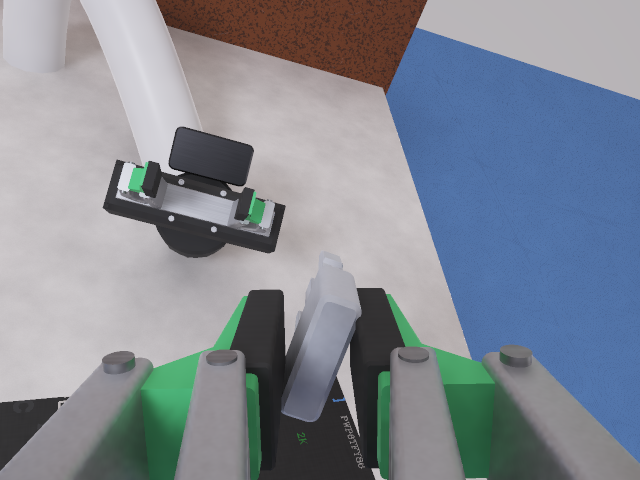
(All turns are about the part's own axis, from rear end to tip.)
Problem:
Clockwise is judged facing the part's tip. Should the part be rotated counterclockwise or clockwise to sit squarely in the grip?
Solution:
clockwise
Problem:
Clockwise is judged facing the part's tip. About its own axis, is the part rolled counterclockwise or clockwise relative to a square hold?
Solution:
counterclockwise
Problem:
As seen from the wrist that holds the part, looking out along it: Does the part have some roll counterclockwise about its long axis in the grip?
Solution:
no
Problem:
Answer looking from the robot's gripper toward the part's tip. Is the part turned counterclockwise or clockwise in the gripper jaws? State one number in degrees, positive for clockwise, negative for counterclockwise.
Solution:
+21
